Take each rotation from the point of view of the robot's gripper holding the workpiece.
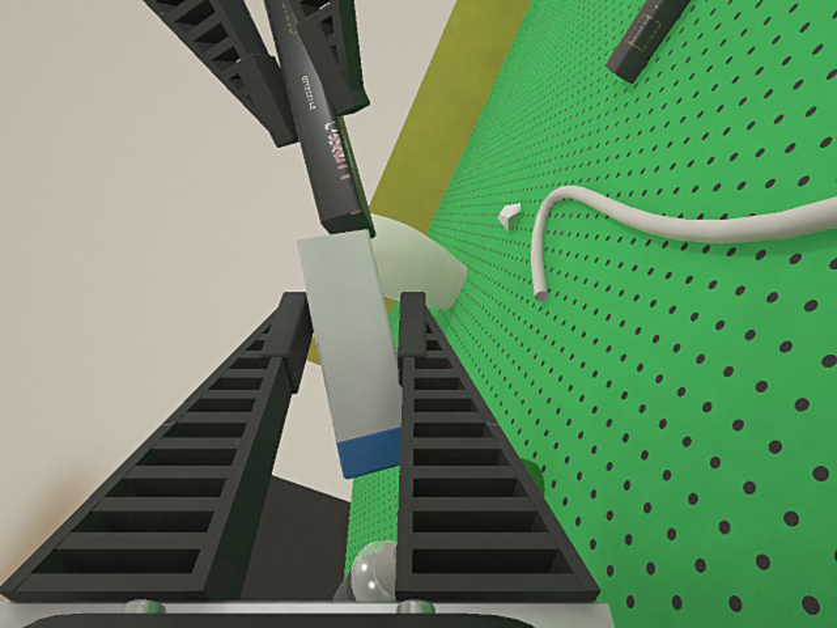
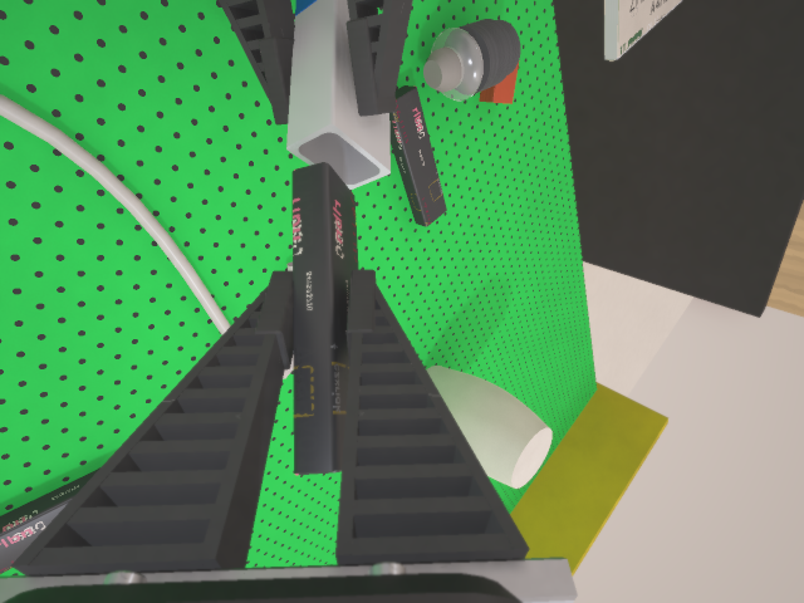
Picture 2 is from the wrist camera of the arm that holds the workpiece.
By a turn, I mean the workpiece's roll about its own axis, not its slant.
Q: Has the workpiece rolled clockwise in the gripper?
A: No

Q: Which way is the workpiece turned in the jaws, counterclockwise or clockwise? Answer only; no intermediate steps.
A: Counterclockwise

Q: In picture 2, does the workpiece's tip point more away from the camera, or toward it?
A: Away
